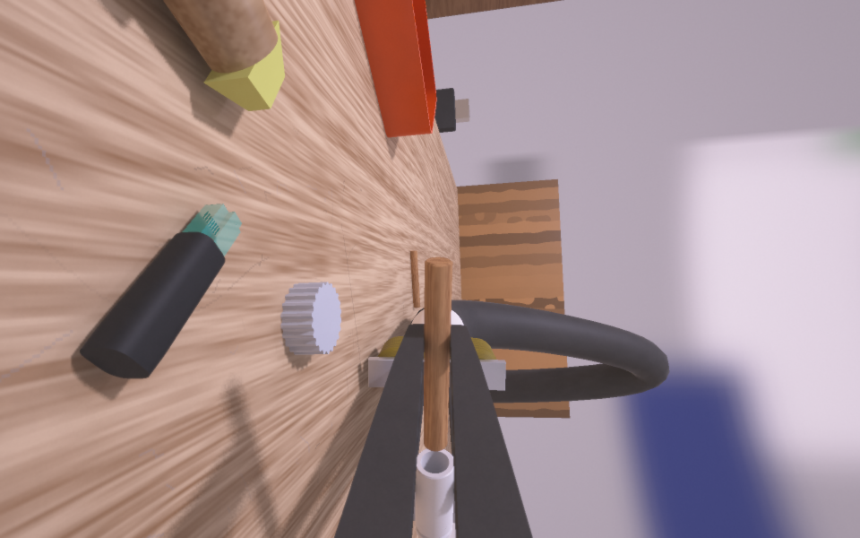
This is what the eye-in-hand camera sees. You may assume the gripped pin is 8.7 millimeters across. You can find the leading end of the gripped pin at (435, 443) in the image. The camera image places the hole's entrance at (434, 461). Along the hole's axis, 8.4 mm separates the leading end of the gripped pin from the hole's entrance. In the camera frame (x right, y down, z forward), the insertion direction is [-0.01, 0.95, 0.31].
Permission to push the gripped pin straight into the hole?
Yes. It's lined up and straight, so slide it straight in.
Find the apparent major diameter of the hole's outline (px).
28
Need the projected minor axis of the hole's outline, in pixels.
23
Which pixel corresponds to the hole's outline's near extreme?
(434, 473)
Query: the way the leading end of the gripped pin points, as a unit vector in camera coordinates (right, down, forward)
[-0.01, 0.95, 0.31]
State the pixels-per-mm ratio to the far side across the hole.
2.1
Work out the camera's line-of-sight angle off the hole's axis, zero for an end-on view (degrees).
45
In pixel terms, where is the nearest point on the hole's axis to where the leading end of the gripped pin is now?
(435, 443)
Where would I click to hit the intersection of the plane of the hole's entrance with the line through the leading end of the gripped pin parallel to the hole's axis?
(435, 461)
